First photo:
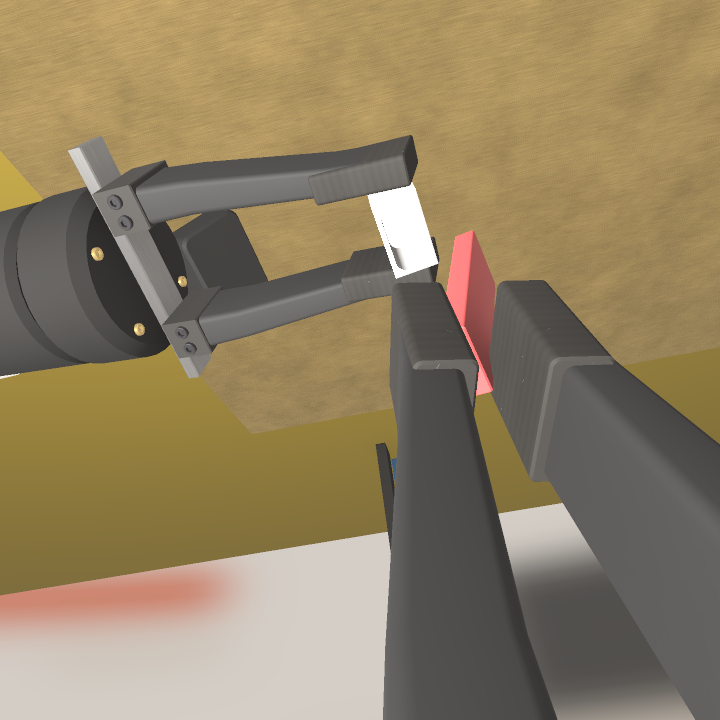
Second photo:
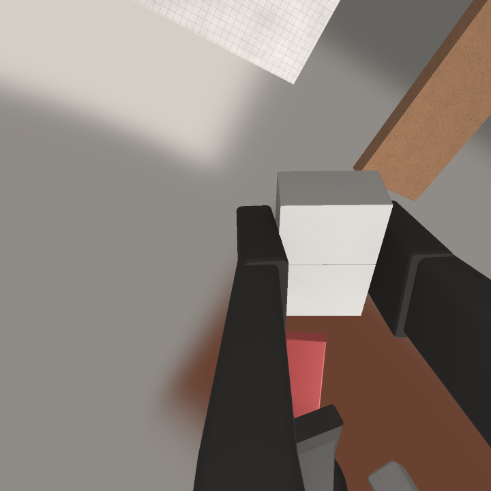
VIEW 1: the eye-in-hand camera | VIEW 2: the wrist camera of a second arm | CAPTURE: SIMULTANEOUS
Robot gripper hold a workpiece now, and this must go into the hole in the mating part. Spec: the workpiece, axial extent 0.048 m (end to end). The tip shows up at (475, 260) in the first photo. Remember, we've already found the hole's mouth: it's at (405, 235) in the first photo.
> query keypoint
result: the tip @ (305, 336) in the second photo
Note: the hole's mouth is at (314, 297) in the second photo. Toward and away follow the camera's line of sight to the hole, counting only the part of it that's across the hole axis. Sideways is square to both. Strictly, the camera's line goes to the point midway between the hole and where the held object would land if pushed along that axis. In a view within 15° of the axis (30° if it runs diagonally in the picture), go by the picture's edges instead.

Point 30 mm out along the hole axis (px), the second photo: (306, 348)
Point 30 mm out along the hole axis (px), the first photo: (418, 269)
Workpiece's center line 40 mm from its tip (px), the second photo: (301, 402)
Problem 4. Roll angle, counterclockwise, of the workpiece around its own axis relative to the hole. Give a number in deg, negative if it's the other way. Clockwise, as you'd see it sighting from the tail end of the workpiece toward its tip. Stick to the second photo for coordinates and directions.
6.4
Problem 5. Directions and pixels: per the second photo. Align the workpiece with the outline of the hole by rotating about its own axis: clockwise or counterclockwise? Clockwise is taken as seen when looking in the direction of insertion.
Clockwise
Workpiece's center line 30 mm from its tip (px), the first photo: (470, 318)
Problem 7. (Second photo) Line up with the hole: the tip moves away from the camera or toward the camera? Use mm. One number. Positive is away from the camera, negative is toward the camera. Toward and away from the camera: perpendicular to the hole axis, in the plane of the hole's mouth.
-14.9
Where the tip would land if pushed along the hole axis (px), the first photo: (445, 214)
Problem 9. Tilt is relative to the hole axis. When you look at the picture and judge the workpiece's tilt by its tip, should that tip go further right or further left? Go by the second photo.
The tip should go further right.
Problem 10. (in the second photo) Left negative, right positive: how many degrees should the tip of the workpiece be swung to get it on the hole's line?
3.5°
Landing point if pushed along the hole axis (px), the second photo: (316, 266)
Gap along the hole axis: 42.7 mm
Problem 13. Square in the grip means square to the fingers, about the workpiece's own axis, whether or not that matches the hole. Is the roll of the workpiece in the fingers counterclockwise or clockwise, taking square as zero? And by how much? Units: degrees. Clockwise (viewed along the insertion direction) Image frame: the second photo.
Counterclockwise, 26.9 degrees
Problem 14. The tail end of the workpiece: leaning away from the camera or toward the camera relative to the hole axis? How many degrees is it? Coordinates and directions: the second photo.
Toward, 15.0 degrees
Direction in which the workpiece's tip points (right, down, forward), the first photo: [0.19, -0.59, 0.79]
